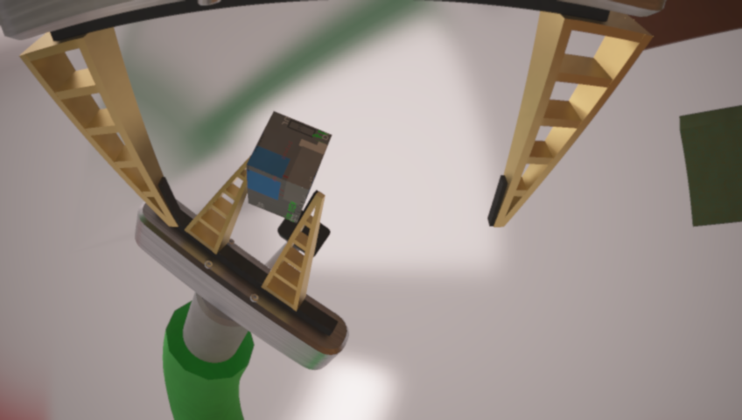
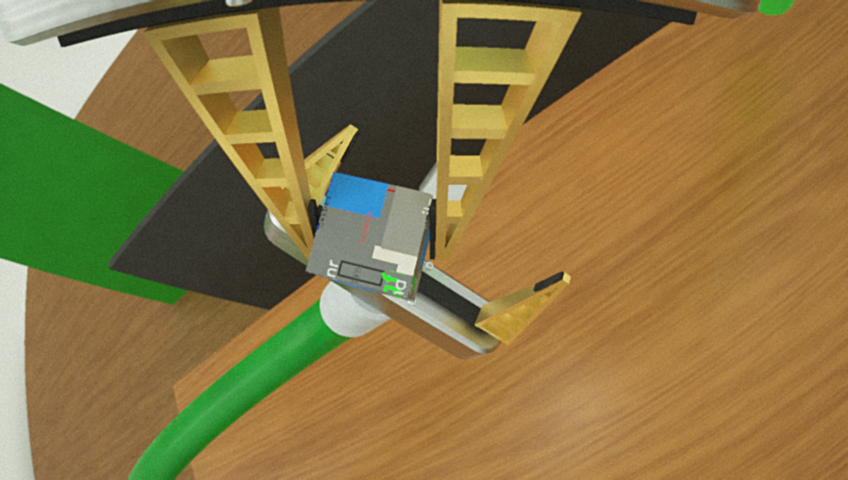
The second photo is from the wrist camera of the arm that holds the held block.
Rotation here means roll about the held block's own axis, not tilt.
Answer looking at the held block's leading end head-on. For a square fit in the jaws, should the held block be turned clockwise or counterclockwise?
clockwise
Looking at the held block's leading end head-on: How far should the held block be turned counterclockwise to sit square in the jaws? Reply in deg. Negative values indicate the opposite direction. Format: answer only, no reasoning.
-14
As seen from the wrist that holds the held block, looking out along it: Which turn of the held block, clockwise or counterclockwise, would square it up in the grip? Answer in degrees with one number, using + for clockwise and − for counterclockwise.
-14
